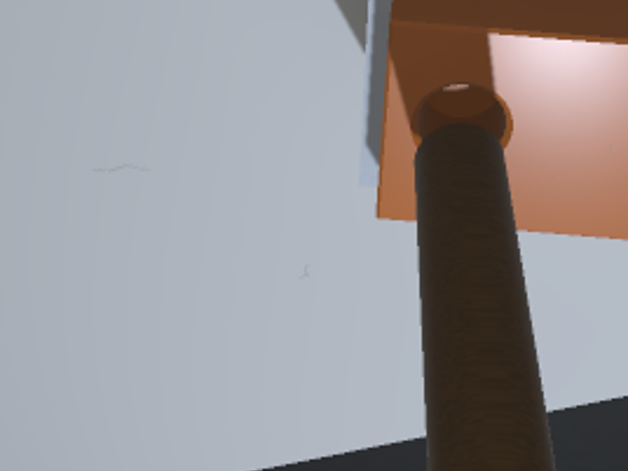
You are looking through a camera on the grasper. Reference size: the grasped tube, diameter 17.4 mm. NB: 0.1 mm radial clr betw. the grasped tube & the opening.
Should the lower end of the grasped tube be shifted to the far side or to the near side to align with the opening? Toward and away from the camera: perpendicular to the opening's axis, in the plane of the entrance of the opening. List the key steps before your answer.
Tip at (459, 161), opening at (461, 127)
Gap along the axis ≈ 9.0 mm
Pushed straight in, it lands at (459, 135)
Its miss has a component of 8.2 px to the far side
Scale that way ≈ 4.27 px/mm
Offset = 8.2 / 4.27 = 1.9 mm
So: Near side
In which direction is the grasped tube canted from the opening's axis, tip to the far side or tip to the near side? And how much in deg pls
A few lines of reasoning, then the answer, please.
If it were straight, the grasped tube would be seen about 35° from end-on
It's seen about 35° from end-on
Its back end leans 35 - 35 = 0°
So: 0°
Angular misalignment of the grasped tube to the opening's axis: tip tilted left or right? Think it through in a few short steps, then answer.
Tip at (459, 161)
50 mm back along its center line: (478, 345)
If it were straight, that would be at (456, 348)
The difference has a component of 21.3 px right
At about 6.45 px/mm, that's 21.3 / 6.45 = 3.3 mm
Its back end leans asin(3.3 / 50) = 4° that way, so its tip points left
So: Left
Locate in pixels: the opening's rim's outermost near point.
(461, 88)
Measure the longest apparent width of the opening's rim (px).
89 px
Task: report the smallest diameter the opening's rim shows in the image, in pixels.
75 px
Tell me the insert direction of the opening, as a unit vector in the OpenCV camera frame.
[0.08, -0.70, 0.71]
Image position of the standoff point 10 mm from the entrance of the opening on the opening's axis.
(461, 156)
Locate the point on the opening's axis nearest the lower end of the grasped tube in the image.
(461, 153)
